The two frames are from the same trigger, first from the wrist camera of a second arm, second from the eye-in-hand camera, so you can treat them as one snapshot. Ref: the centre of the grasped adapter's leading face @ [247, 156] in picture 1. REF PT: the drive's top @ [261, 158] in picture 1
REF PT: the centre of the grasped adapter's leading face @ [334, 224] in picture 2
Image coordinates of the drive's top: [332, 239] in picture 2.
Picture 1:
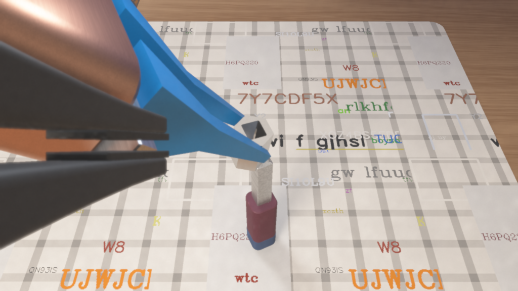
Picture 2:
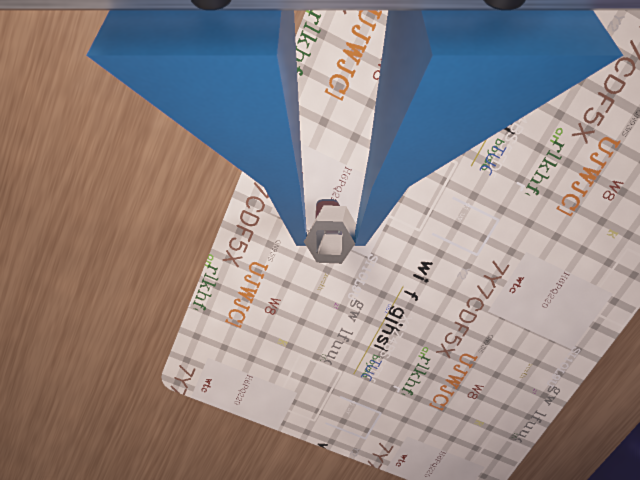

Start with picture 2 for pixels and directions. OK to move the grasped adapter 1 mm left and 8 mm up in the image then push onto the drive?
Not yet. That move goes the wrong way. Tilt the grasped adapter's tail end 8 deg right and 7 deg up in the image, pivoting on its leading end. Shift the grasped adapter 1 mm left and 8 mm down in the image. Then push it straight on.
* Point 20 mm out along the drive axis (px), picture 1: [261, 133]
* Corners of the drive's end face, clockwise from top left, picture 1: [252, 155], [265, 150], [271, 160], [258, 165]
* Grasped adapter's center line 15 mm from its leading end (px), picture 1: [251, 140]
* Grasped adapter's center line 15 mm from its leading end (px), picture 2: [331, 235]
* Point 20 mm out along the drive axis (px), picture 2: [333, 250]
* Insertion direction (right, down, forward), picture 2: [0.00, -0.24, 0.97]
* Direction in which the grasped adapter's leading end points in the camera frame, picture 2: [0.14, -0.35, 0.93]
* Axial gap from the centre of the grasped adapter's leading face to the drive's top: 5 mm
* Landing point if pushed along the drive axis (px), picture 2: [334, 222]
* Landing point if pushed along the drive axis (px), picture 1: [247, 161]
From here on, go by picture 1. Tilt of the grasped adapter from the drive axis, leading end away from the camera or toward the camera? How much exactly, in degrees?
4 deg away
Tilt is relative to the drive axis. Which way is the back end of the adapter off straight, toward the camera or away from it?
Toward the camera, by 4°.
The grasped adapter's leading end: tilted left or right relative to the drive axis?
Left
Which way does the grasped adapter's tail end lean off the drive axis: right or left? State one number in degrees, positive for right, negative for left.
+9
